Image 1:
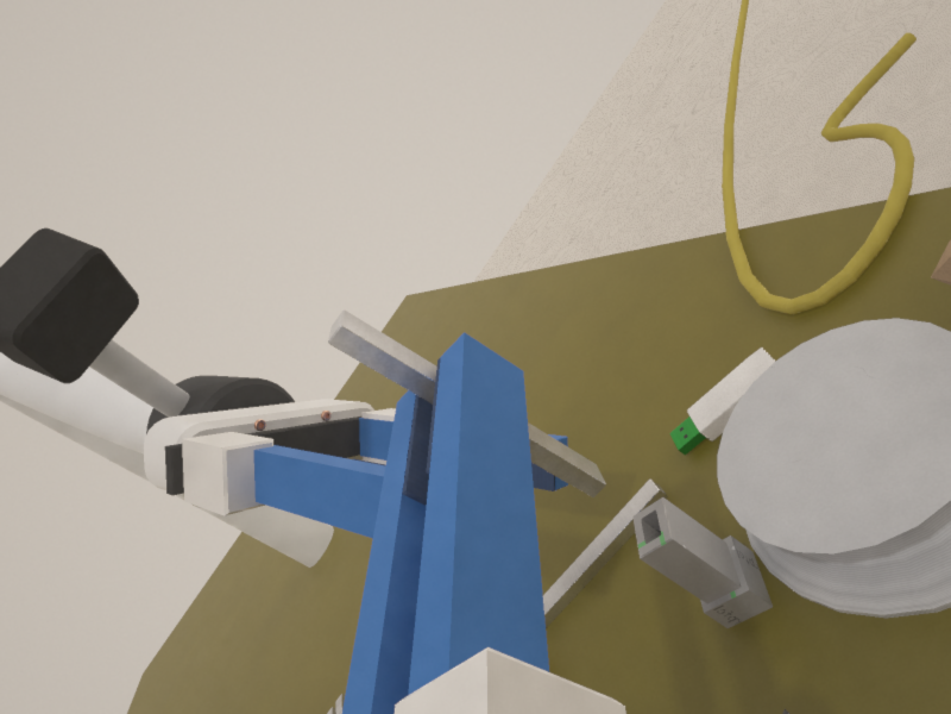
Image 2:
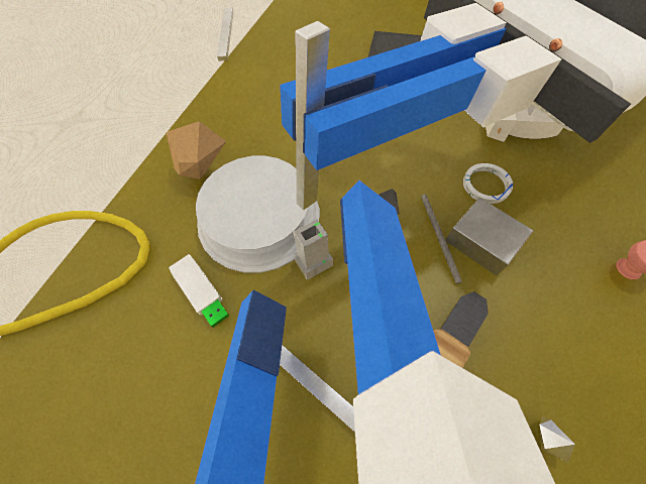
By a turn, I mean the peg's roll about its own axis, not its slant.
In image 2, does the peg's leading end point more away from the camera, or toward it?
Away
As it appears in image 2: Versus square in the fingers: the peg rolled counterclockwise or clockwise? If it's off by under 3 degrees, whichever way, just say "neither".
Counterclockwise
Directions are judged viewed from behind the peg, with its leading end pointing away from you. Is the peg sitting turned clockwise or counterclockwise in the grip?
Counterclockwise
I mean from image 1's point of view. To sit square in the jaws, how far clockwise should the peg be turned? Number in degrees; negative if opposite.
12.6
